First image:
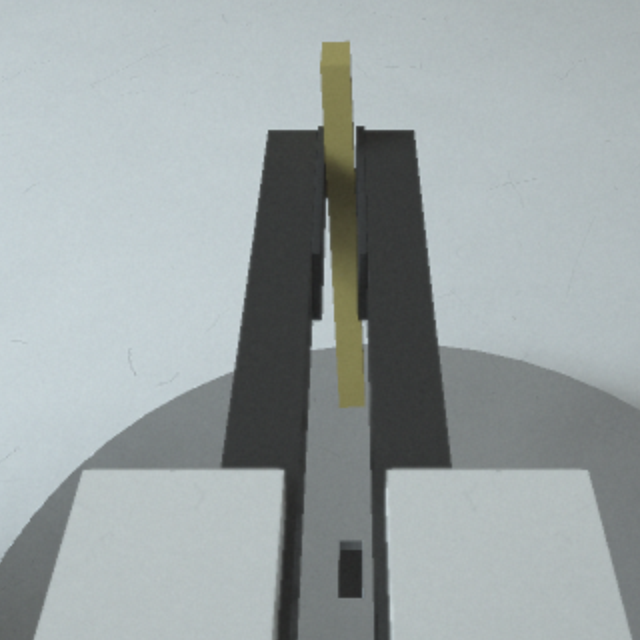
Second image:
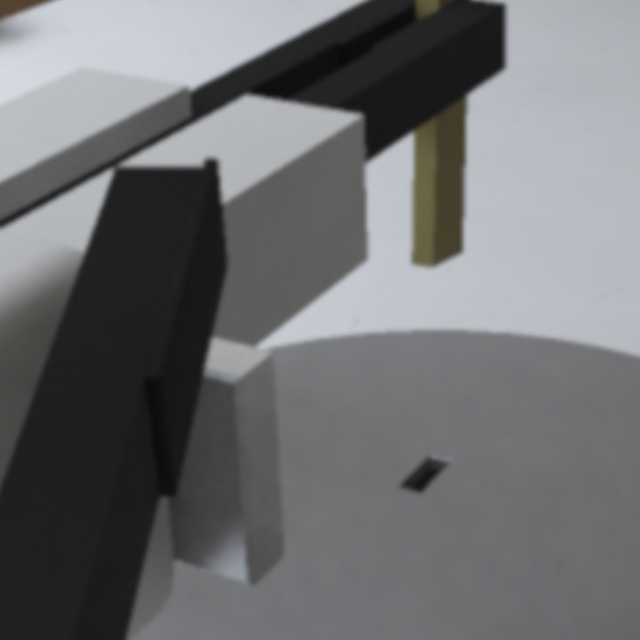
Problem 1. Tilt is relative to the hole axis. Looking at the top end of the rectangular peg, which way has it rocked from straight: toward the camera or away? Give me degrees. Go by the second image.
Away from the camera, 8°
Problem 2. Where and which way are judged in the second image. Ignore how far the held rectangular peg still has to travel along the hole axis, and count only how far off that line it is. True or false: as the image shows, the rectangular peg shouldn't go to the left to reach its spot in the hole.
False
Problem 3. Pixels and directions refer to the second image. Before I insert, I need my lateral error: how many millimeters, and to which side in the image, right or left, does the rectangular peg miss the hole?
2.4 mm, right
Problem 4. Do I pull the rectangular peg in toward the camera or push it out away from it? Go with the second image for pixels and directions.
Pull it in toward the camera, 4.2 mm.
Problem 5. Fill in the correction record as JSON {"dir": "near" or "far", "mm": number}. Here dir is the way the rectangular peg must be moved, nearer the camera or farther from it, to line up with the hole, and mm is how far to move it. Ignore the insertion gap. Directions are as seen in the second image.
{"dir": "near", "mm": 4.2}
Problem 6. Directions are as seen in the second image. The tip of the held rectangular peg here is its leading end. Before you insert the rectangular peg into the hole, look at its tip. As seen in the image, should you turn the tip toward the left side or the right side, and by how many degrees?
The right side, 2 degrees
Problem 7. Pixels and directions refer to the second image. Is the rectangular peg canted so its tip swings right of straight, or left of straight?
Left
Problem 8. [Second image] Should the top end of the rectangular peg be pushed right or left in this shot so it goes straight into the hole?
Left.
